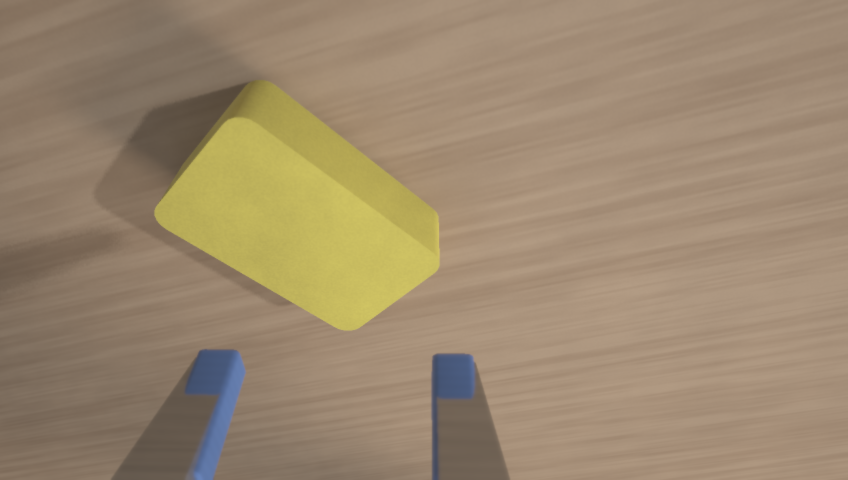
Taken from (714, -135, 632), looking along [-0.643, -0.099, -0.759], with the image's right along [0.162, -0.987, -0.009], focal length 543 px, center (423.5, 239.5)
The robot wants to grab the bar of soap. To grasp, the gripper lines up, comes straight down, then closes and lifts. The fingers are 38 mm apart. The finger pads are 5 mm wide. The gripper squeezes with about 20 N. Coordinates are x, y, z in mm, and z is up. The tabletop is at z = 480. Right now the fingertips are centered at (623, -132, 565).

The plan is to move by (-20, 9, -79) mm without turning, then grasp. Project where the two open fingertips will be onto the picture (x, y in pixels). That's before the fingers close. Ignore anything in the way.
(279, 201) and (392, 203)

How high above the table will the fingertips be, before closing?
6 mm

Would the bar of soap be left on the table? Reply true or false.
true
